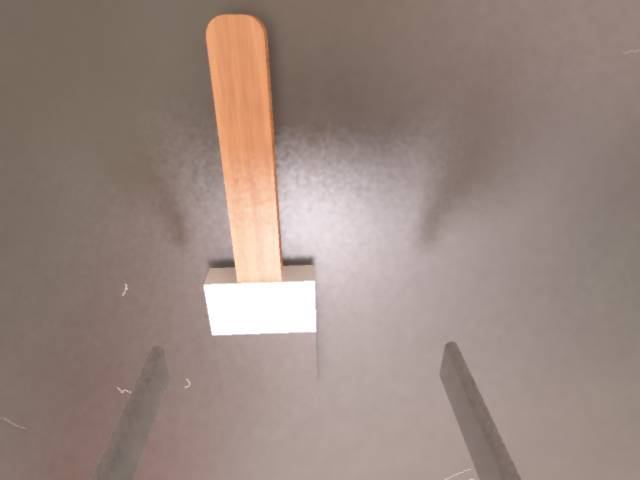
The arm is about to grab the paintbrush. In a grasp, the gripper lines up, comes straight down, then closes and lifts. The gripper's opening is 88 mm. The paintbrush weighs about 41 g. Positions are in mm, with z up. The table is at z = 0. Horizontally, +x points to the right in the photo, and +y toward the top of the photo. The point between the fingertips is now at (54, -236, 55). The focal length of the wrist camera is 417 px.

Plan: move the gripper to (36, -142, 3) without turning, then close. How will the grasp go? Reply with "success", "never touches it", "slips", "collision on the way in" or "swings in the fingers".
success

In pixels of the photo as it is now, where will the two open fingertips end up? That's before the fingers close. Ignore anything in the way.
(109, 28) and (380, 31)
